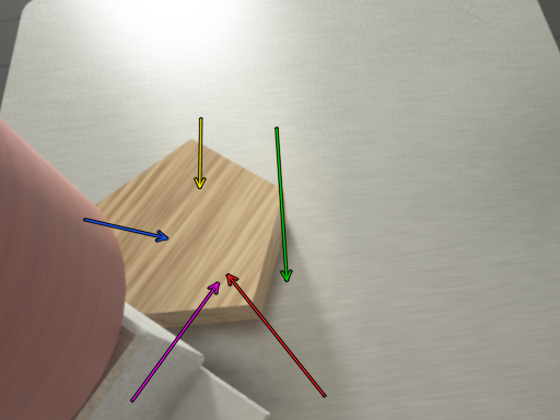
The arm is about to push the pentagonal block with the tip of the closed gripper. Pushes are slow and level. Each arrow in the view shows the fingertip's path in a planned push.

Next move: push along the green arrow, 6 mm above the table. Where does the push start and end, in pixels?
From (276, 128) to (286, 280)

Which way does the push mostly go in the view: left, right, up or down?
down

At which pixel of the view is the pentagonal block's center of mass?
(198, 239)

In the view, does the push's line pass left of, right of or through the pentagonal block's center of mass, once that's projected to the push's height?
Right of it

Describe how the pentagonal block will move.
It slides, and turns clockwise by about 35° (seen from above).
